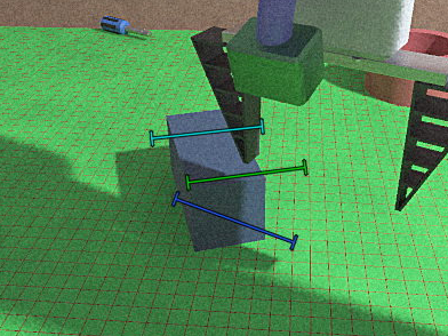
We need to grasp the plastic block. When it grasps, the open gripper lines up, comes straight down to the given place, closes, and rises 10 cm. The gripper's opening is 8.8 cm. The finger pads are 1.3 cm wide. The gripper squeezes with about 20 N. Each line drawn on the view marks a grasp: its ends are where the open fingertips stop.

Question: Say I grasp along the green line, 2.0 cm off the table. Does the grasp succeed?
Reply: No.
